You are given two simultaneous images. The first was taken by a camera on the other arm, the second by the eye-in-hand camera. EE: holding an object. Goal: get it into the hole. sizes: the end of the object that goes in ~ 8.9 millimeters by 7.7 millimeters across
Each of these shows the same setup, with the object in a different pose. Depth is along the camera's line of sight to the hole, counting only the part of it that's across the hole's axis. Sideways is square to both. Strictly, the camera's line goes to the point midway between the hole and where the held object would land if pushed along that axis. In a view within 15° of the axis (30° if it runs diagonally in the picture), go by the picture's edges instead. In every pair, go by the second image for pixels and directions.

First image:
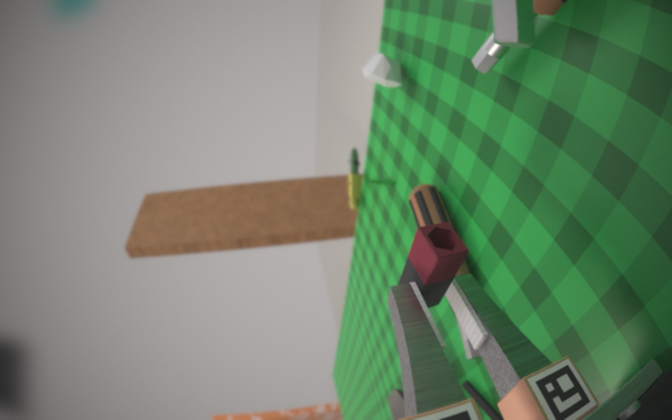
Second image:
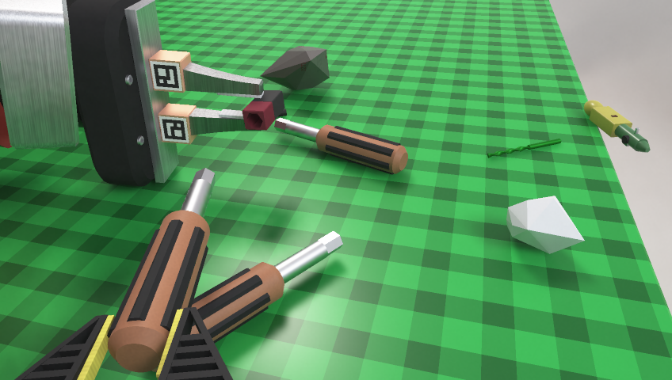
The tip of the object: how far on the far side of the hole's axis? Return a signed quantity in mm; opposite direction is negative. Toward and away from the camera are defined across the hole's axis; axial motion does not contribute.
1.5
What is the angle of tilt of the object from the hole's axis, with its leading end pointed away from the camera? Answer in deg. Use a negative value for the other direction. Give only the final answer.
14
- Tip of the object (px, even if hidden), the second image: (206, 176)
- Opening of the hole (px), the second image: (254, 120)
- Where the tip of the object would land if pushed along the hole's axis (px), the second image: (253, 123)

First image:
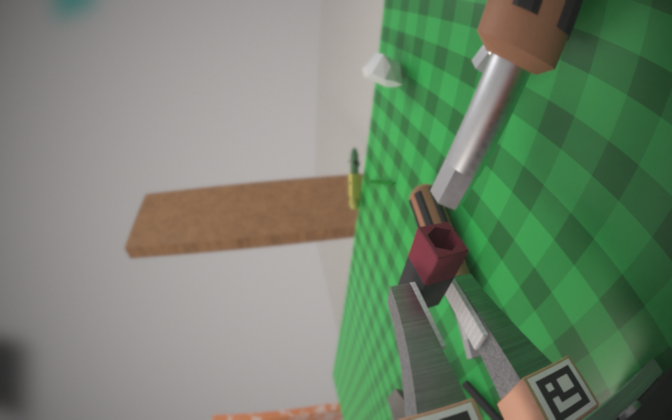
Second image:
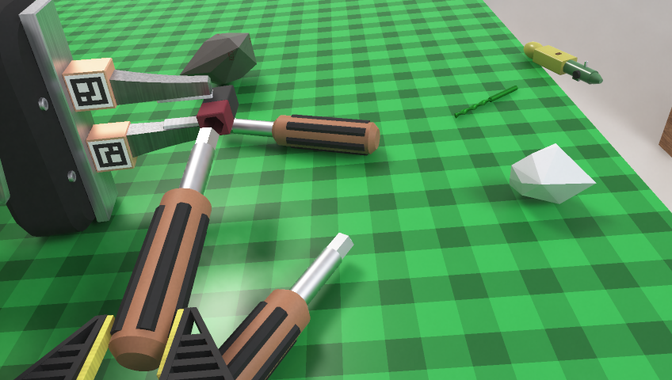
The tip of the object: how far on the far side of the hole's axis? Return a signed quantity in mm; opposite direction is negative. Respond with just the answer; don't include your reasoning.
-3.3
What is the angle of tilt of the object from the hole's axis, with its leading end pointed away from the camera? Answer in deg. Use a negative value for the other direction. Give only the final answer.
-9
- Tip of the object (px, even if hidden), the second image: (208, 134)
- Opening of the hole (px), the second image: (213, 125)
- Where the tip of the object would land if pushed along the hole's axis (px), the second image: (214, 118)
